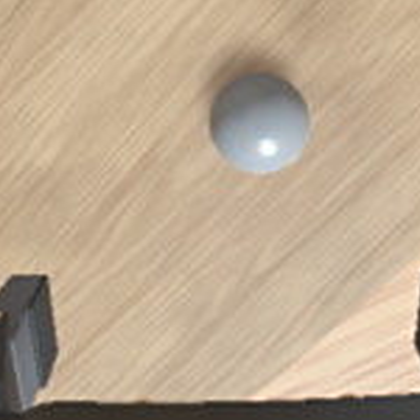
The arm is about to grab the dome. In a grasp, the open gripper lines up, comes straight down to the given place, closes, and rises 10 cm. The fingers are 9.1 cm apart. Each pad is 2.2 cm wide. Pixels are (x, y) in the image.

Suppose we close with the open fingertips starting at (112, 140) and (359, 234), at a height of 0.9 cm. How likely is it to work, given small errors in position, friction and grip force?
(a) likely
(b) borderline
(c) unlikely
c
